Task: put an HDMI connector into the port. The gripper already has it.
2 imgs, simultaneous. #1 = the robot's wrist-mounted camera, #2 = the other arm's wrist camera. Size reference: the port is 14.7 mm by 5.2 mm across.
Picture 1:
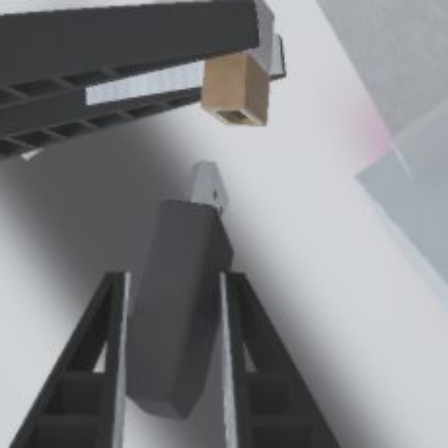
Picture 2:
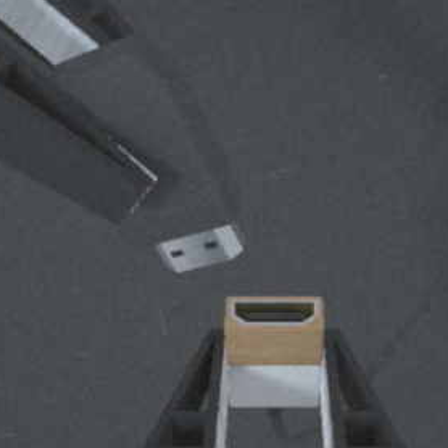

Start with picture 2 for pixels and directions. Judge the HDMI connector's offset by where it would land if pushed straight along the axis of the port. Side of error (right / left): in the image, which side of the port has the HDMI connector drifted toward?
Left
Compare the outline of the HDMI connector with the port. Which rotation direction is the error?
Clockwise
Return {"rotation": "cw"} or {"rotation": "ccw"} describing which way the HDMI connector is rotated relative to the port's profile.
{"rotation": "cw"}
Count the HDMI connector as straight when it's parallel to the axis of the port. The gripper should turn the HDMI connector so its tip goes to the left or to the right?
So the tip goes to the left.
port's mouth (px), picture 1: (235, 117)
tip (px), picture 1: (210, 179)
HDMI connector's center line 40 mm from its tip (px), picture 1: (157, 403)
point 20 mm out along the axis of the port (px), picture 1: (226, 223)
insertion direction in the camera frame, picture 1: [0.09, -0.99, 0.09]
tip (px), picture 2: (205, 258)
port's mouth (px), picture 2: (274, 312)
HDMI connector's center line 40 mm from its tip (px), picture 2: (93, 63)
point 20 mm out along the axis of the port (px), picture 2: (274, 226)
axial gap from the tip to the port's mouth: 13 mm
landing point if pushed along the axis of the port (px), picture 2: (210, 313)
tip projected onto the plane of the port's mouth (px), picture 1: (216, 104)
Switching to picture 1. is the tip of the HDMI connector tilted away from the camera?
yes
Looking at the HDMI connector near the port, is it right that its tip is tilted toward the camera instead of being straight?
No
